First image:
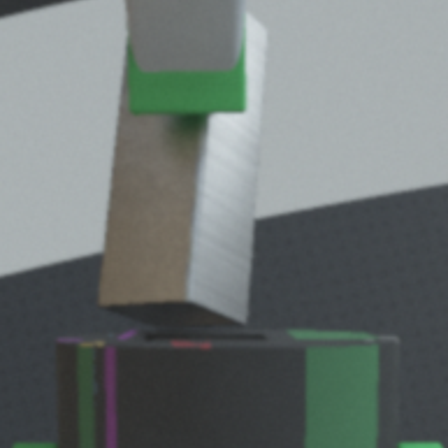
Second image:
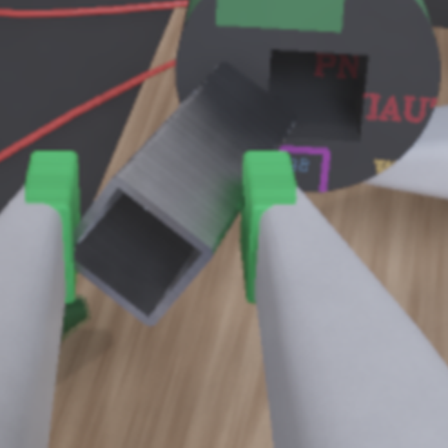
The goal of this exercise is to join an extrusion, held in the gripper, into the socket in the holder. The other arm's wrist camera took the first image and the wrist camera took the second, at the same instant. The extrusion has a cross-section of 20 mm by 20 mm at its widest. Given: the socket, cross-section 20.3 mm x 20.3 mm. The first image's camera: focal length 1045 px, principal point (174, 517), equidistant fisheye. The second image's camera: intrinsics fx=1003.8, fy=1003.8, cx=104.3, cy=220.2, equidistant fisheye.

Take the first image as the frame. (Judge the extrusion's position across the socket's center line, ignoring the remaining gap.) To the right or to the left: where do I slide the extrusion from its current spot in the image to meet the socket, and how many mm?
To the right, 5.1 mm

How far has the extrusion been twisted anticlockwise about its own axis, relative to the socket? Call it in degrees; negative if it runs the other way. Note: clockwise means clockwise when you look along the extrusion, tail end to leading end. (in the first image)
-31

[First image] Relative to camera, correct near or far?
Near

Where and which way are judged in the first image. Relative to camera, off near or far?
Far

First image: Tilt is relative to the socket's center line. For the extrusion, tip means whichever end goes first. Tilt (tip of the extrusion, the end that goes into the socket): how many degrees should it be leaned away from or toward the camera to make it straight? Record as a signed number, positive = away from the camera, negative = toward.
14°

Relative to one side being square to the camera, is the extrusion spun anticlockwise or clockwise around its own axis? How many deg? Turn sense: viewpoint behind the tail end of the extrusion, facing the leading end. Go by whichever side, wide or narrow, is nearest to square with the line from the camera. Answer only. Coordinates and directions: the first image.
35° clockwise

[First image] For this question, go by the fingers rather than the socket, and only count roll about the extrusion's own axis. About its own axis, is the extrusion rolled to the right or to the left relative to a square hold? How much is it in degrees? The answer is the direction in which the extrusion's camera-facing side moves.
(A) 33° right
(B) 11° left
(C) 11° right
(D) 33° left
D
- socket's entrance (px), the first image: (202, 336)
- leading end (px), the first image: (172, 315)
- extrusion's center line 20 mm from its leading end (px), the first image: (182, 209)
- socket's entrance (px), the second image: (316, 96)
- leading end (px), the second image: (235, 122)
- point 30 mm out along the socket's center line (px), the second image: (321, 168)
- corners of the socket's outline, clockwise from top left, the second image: (270, 49), (369, 55), (359, 142), (265, 136)
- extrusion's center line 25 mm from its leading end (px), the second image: (199, 169)
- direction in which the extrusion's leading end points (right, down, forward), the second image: [0.38, -0.44, 0.81]
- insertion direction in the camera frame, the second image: [0.15, -0.54, 0.83]
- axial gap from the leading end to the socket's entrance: 3.1 mm
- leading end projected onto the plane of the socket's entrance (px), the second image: (235, 115)
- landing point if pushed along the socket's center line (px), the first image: (172, 332)

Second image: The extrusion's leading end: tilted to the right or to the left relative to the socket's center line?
right

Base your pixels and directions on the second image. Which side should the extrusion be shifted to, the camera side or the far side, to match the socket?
The camera side, 4.8 mm.

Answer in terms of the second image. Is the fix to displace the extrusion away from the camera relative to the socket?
No
